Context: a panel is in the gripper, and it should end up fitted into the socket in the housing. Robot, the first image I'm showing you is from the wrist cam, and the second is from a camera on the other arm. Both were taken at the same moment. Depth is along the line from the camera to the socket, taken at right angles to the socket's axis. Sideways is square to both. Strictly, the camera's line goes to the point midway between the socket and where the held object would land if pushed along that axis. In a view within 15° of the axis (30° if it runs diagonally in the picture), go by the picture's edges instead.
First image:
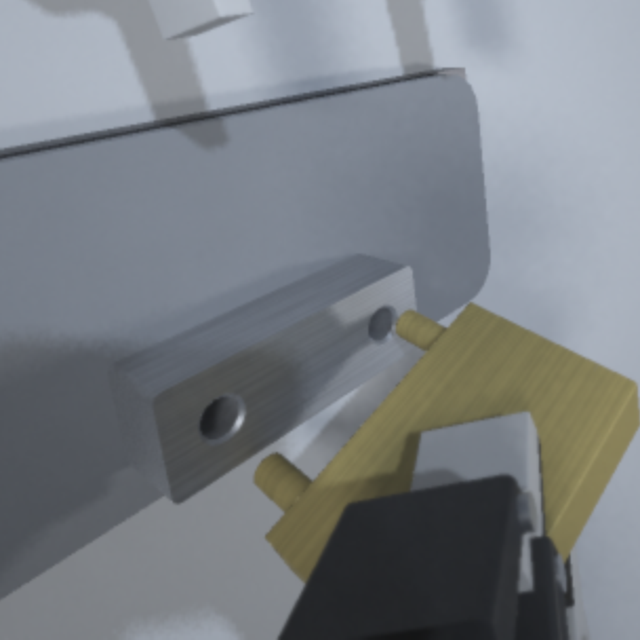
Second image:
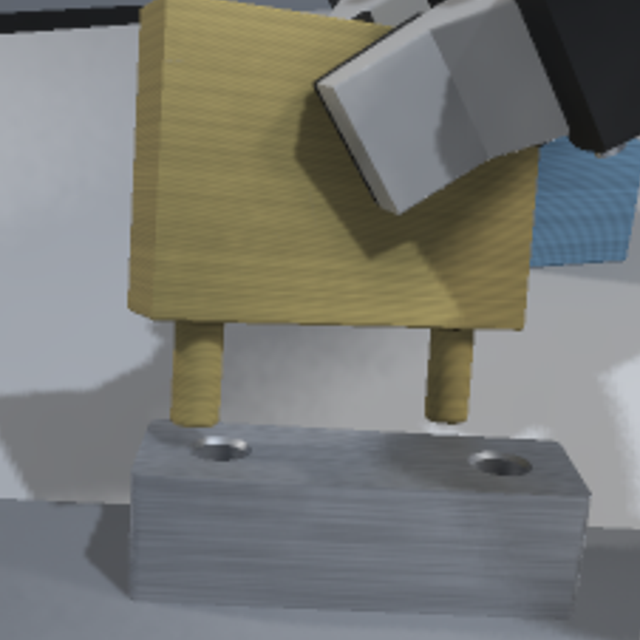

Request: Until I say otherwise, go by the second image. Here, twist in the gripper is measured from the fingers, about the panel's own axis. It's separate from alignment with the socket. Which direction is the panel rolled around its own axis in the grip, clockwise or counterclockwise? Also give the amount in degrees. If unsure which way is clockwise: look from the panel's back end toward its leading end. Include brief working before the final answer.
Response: Across its leading end, its midline runs from (171, 424) to (463, 420)
Square in the fingers, that would run from (171, 424) to (463, 420)
So it's rolled about 0°
Answer: 0°
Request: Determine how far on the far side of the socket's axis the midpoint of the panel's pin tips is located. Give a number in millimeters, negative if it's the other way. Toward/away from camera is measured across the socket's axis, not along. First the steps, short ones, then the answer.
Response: The second image: leading end at (326, 422), socket at (361, 456)
The first image: leading end at (341, 388), socket at (312, 366)
Let g be the gap along the axis, d the offset away from the second image's camera, and s the offset to the right in the second image
s ≈ -5.5 mm
In the second image it looks 4.6 mm out along the axis: 0.93 g + 0.36 d + 0.01 s = 4.6
In the first image it looks 1.5 mm across the axis (down is positive): 0.73 d + 0.68 s = 1.5
Solving: g = 2.2 mm, d = 7.2 mm
Answer: 7.2
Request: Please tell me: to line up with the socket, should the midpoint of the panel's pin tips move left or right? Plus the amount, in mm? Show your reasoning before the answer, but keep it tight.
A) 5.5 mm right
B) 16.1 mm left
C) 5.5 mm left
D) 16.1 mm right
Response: Leading end at (326, 422), socket at (361, 456)
Gap along the axis ≈ 2.3 mm
Pushed straight in, it lands at (325, 436)
Its miss has a component of 37.1 px left
Scale that way ≈ 6.78 px/mm
Offset = 37.1 / 6.78 = 5.5 mm
Answer: A
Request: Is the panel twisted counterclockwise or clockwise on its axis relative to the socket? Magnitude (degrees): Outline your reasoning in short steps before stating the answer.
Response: Across its leading end, its midline runs from (171, 424) to (463, 420)
Matched to the socket, that would run from (166, 413) to (482, 431)
So it's rolled about 21° counterclockwise
Answer: counterclockwise, 21°
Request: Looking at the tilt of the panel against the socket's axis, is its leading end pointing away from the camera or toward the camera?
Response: toward
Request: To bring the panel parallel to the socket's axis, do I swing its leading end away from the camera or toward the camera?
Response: away
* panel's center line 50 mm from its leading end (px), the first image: (526, 516)
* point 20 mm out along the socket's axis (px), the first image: (374, 395)
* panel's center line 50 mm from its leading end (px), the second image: (348, 82)
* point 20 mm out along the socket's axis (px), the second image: (372, 322)
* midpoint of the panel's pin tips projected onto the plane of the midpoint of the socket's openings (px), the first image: (335, 385)
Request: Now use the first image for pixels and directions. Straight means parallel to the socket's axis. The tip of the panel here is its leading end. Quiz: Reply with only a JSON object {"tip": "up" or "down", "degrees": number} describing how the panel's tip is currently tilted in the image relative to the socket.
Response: {"tip": "up", "degrees": 6}
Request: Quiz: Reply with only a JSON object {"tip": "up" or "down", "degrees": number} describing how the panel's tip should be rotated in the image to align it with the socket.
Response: {"tip": "down", "degrees": 6}
